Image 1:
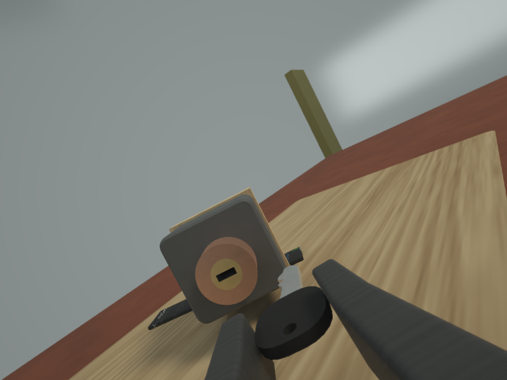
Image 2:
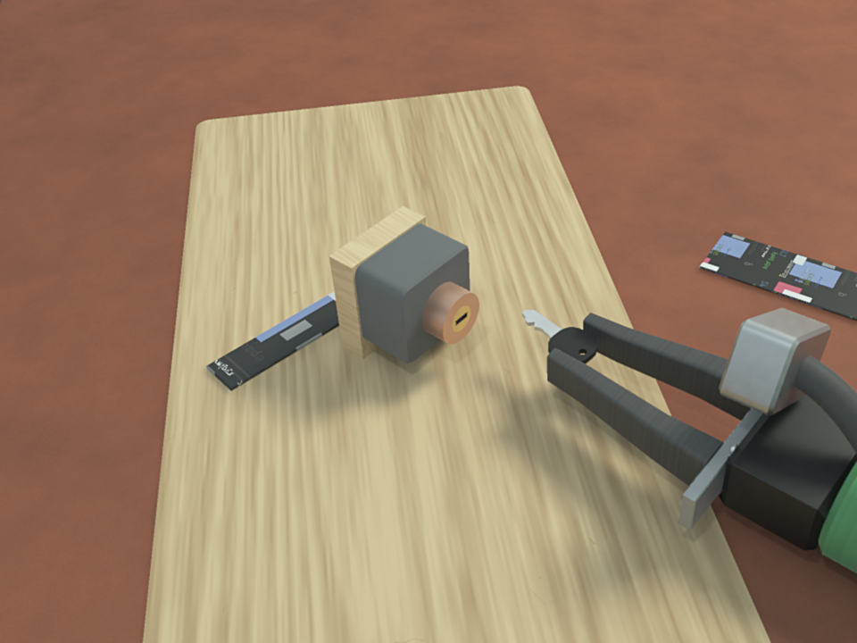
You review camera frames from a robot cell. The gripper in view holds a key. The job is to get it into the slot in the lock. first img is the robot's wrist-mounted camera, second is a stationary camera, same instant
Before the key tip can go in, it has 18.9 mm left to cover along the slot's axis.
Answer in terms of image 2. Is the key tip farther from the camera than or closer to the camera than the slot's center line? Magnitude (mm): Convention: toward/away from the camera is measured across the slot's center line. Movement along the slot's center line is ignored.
Farther, 20.7 mm
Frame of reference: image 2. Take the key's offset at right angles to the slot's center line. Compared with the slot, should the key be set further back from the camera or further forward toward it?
Further forward
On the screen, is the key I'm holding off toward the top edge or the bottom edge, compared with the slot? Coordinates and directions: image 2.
top
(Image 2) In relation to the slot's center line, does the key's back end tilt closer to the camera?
Yes
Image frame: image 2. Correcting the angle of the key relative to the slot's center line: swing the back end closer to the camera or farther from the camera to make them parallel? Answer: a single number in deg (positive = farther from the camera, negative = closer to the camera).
3
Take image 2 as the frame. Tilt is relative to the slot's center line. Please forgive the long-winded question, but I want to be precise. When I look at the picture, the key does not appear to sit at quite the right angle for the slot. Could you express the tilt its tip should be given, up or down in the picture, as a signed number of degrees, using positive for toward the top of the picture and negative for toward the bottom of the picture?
-7°
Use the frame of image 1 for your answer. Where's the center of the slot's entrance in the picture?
(226, 274)
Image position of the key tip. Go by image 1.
(288, 269)
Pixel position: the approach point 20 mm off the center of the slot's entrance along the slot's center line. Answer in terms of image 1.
(222, 292)
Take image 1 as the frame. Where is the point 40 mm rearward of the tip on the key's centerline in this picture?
(293, 334)
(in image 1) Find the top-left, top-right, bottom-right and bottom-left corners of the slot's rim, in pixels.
(215, 275), (233, 266), (237, 273), (219, 282)
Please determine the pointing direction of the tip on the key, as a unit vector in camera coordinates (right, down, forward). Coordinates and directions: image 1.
[0.09, -0.14, 0.99]
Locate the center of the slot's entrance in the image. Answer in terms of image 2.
(461, 318)
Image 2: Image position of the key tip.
(523, 313)
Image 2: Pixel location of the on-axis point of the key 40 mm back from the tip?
(582, 354)
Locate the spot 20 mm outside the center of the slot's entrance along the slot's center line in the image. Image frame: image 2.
(492, 335)
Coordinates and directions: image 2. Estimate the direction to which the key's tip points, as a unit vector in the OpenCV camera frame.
[-0.65, -0.50, 0.57]
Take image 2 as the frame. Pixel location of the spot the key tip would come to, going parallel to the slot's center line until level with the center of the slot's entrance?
(494, 298)
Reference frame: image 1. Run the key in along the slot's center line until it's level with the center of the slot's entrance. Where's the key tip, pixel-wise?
(283, 256)
